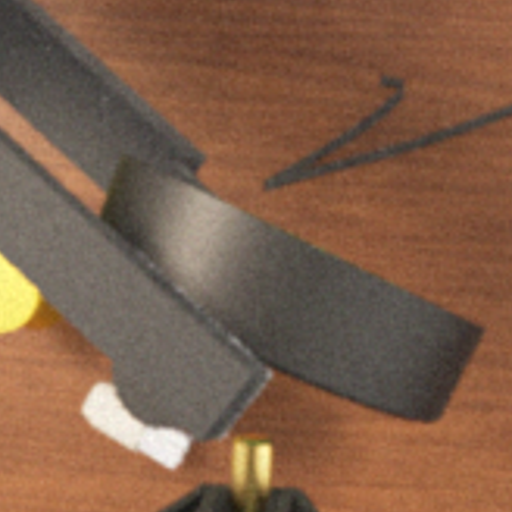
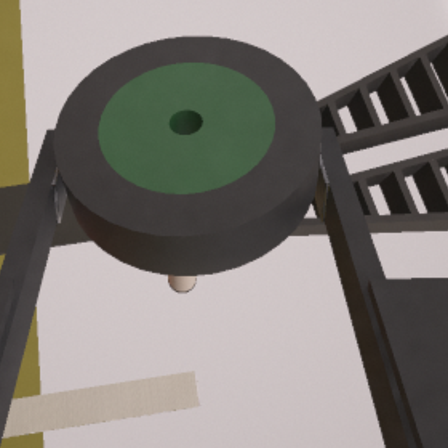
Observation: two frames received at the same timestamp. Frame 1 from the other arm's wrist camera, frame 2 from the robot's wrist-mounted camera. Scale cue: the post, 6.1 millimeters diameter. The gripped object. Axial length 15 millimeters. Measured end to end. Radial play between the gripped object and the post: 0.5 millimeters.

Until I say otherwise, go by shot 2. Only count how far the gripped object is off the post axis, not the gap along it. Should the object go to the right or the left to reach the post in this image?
The left
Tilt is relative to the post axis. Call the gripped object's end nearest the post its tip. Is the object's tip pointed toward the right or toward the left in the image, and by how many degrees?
Toward the right, 6.1°
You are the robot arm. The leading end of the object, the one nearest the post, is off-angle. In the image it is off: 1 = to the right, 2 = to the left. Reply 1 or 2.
1
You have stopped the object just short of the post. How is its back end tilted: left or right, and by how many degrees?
Left, 6.1°
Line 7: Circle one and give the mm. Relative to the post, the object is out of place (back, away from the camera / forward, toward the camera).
Back, away from the camera, 1.7 mm
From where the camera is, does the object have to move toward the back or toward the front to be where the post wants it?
front
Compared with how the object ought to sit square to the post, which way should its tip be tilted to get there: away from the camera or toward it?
Away from the camera
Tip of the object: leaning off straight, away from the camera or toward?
Toward
